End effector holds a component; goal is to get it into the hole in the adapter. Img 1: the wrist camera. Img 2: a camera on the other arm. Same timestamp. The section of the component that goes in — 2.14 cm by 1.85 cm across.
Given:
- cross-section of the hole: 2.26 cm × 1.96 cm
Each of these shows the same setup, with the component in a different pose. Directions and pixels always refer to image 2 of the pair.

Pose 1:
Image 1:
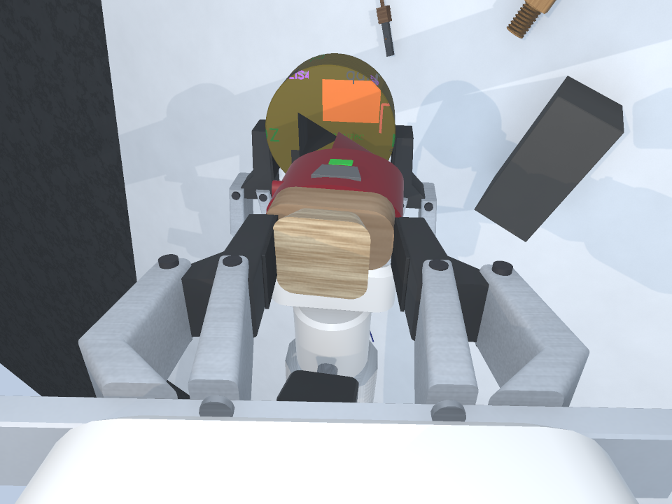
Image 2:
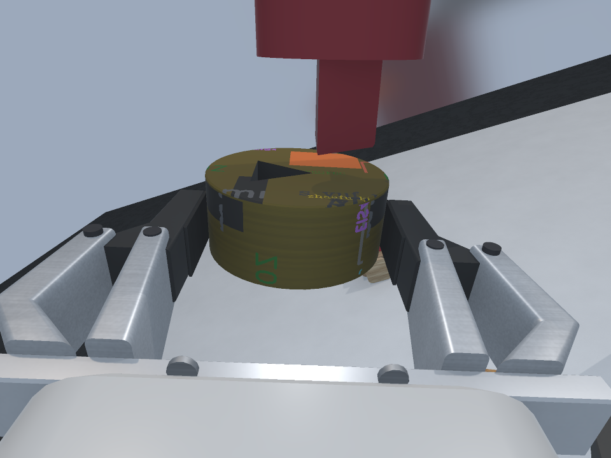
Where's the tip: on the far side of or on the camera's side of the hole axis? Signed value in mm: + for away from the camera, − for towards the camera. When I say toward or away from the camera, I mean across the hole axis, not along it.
-3.5
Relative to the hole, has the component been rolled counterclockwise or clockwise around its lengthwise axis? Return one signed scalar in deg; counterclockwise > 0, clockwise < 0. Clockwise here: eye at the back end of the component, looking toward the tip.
0
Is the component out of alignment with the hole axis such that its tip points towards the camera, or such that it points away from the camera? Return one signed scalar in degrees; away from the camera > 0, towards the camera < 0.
0
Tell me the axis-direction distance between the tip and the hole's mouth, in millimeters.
10.3 mm

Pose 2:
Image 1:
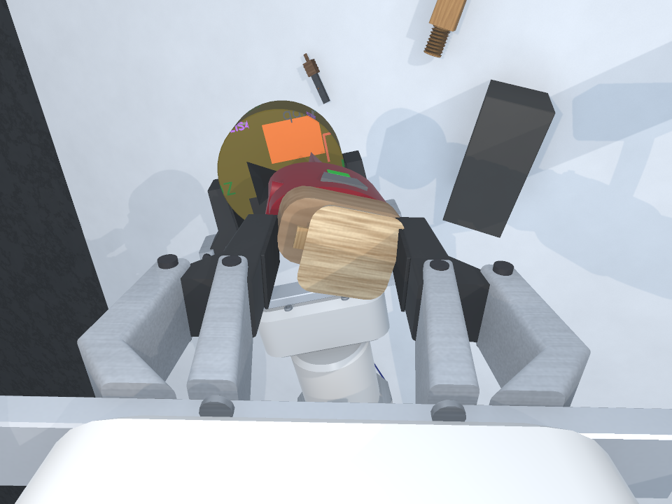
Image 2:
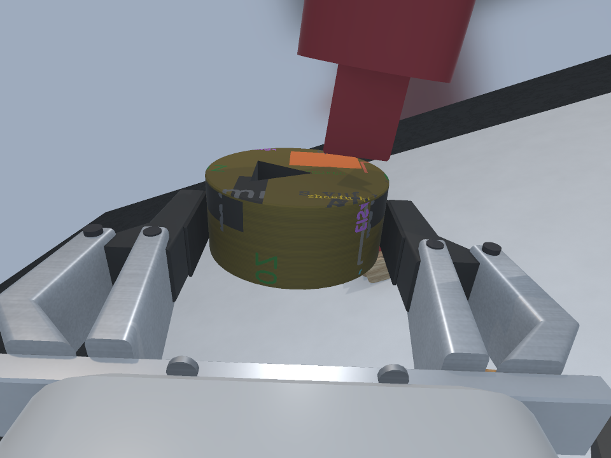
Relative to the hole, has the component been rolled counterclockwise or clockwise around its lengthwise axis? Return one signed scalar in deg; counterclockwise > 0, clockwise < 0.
-25
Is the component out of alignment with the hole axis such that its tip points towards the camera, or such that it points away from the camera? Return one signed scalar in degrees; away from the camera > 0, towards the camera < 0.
0
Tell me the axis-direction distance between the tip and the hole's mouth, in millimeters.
7.9 mm

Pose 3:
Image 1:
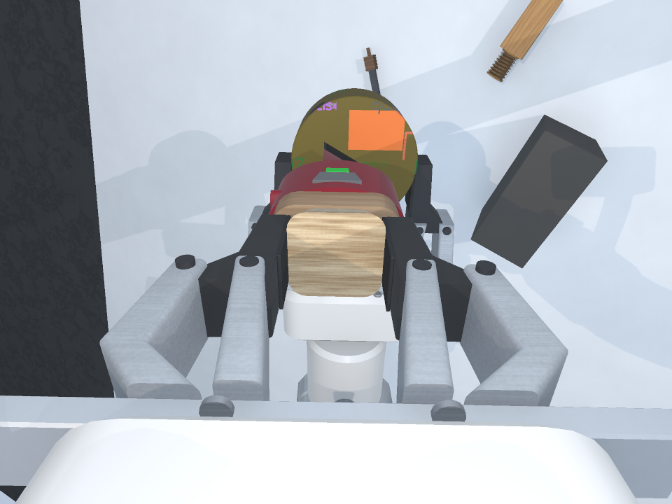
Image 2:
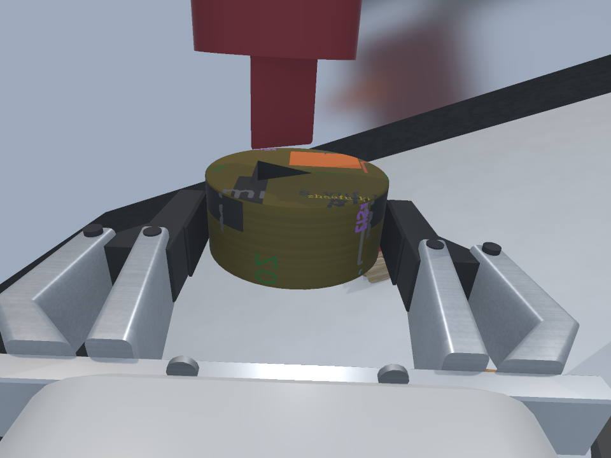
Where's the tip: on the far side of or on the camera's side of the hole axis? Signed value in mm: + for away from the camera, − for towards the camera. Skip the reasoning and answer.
0.0
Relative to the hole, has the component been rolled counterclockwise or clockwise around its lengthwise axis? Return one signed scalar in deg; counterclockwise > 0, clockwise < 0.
0
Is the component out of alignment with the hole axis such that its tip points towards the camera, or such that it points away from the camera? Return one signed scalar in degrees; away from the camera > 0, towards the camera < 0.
0
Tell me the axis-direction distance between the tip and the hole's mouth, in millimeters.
9.7 mm

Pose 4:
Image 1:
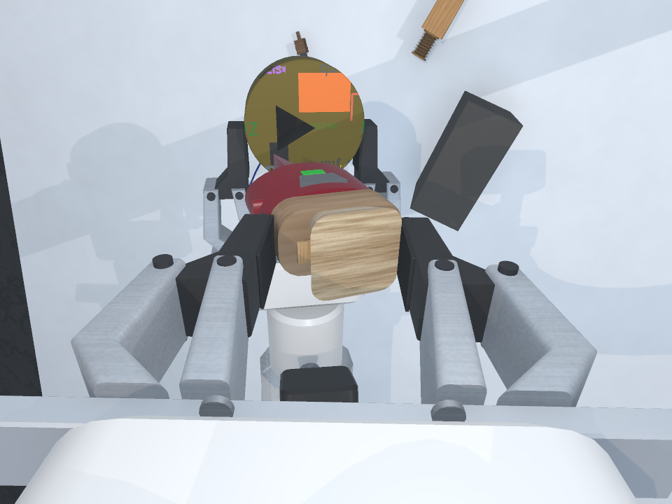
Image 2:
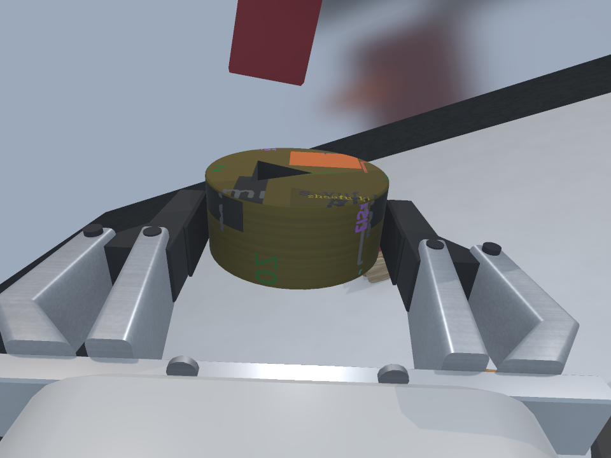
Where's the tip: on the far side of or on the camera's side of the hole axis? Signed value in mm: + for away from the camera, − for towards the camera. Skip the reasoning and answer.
-14.2
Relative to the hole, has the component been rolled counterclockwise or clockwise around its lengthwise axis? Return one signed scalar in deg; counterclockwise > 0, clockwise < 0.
0
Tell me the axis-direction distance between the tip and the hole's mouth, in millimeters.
31.0 mm
